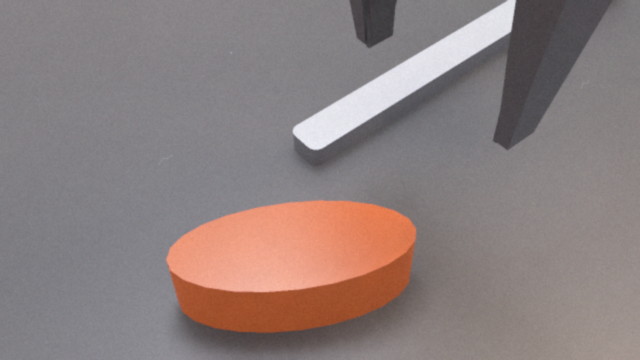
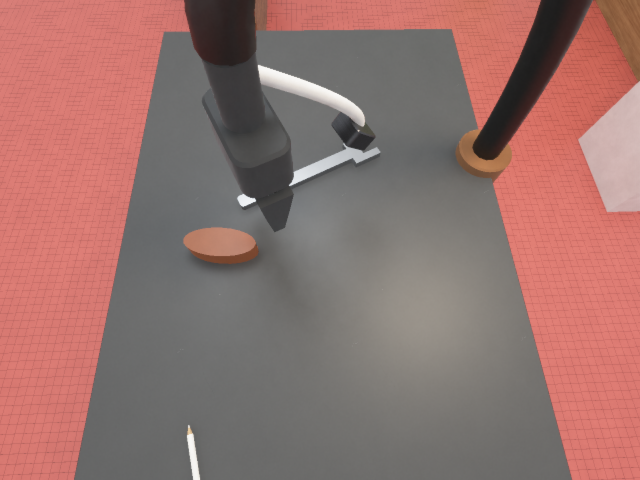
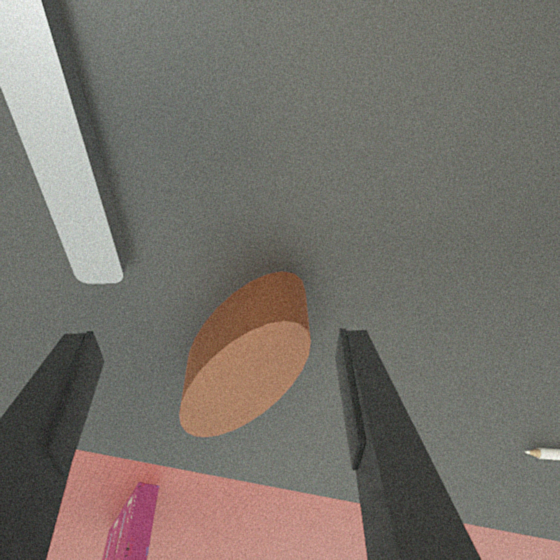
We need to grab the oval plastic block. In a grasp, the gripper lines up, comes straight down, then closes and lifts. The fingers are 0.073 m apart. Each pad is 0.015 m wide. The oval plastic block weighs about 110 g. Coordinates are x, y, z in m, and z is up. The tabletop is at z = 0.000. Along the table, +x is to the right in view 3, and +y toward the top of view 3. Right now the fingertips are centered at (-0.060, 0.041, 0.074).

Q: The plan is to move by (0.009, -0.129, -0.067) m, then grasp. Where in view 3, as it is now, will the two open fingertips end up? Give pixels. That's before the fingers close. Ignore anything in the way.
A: (200, 400) and (320, 398)

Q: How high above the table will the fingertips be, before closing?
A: 0.007 m

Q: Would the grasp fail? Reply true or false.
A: true

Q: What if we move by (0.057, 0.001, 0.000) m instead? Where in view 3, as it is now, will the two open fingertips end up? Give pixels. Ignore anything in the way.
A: (285, 340) and (518, 337)

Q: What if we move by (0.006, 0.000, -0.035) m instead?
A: (143, 270) and (342, 269)

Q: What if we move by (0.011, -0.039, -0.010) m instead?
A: (161, 391) and (353, 389)

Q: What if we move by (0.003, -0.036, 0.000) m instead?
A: (132, 410) and (336, 407)

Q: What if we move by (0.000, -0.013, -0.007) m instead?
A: (115, 354) and (331, 352)

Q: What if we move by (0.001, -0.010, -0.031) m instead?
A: (131, 298) and (327, 296)

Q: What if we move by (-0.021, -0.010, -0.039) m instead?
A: (78, 287) and (268, 286)
